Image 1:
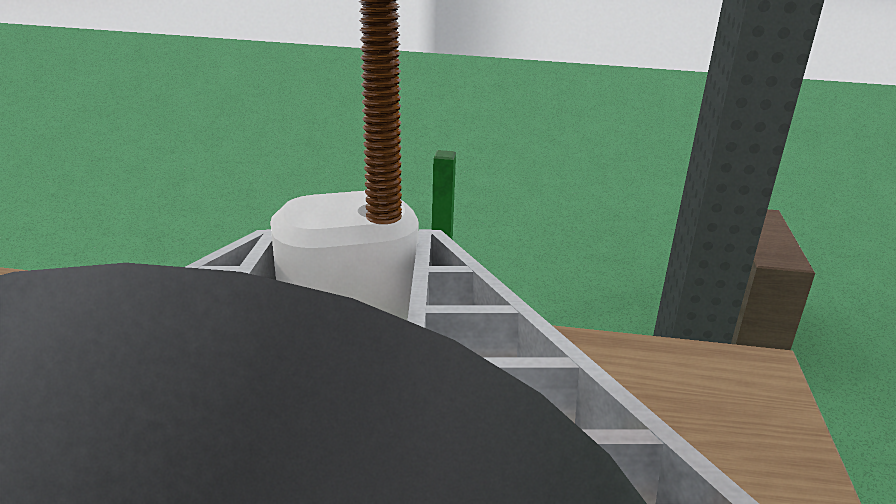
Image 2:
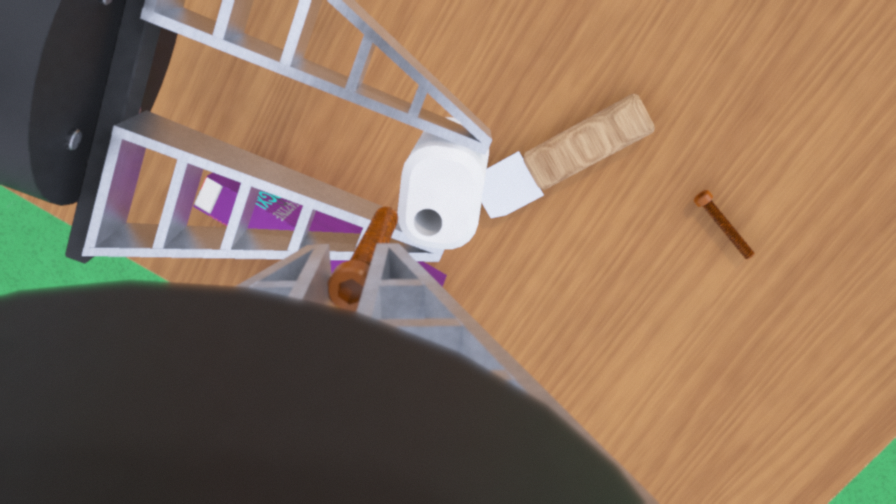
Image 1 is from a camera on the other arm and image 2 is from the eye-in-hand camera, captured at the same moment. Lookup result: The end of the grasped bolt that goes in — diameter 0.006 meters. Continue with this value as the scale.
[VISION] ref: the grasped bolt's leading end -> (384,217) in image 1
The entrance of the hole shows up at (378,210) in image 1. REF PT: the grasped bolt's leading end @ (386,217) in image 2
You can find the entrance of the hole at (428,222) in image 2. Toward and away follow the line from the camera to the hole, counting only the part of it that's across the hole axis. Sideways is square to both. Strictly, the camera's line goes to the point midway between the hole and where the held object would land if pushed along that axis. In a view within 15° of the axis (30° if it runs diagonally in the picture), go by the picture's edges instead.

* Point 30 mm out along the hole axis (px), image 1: (373,34)
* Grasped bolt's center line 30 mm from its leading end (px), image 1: (379,26)
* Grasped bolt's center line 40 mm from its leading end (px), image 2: (354,284)
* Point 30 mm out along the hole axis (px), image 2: (411,268)
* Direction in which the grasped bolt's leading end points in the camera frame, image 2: [0.07, -0.36, 0.93]
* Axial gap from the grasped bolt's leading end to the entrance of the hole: 2.9 mm
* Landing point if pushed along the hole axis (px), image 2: (388,213)
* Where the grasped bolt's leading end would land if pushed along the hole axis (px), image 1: (384,233)
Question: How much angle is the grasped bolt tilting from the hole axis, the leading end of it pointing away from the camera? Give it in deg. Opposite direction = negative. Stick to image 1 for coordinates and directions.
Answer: -1
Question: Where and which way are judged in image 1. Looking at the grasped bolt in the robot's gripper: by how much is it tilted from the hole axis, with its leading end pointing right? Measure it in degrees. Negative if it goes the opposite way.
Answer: 0
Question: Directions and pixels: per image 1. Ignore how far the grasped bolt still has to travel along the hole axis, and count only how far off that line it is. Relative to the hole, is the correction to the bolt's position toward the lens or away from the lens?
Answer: Away from the lens
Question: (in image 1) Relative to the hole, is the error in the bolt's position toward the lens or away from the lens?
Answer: Toward the lens
